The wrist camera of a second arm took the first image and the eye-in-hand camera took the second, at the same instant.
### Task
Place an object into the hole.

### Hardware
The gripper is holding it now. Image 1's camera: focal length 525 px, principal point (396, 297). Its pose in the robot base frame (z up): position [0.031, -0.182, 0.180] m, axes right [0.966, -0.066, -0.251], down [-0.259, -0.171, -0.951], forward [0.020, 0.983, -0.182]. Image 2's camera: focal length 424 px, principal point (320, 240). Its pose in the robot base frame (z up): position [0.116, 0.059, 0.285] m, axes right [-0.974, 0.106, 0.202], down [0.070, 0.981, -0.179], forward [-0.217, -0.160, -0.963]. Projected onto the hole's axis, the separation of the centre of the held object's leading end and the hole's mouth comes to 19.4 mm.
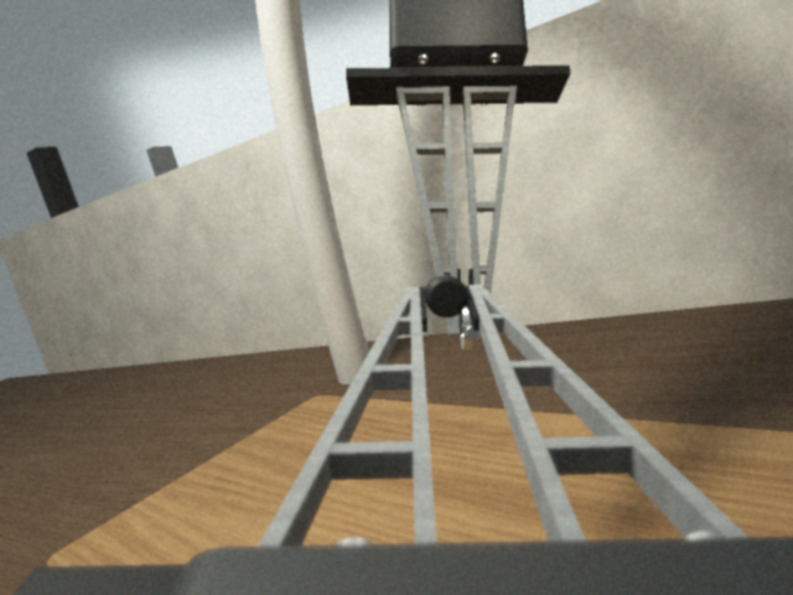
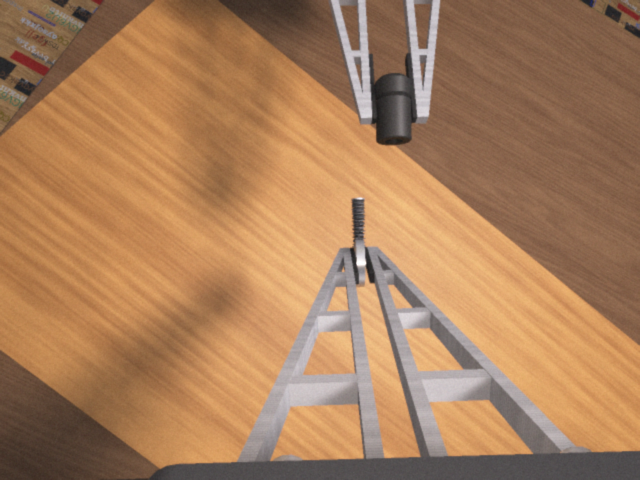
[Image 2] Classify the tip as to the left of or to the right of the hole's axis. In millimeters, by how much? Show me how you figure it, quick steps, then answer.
Tip at (358, 198), hole at (393, 141)
Gap along the axis ≈ 19.4 mm
Pushed straight in, it lands at (357, 151)
Its miss has a component of 36.8 px left
Scale that way ≈ 2.54 px/mm
Offset = 36.8 / 2.54 = 14.5 mm
Answer: 14.5 mm left
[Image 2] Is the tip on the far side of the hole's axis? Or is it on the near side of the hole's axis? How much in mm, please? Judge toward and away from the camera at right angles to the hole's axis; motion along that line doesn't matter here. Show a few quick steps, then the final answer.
Tip at (358, 198), hole at (393, 141)
Gap along the axis ≈ 19.4 mm
Pushed straight in, it lands at (357, 151)
Its miss has a component of 8.8 px to the far side
Scale that way ≈ 0.6 px/mm
Offset = 8.8 / 0.6 = 14.7 mm
Answer: 14.7 mm to the far side
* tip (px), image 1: (473, 333)
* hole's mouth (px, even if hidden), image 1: (442, 294)
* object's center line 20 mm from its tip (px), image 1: (467, 328)
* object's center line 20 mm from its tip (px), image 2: (358, 246)
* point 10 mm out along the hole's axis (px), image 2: (394, 167)
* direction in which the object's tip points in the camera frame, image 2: [-0.02, -1.00, 0.02]
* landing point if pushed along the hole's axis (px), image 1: (479, 339)
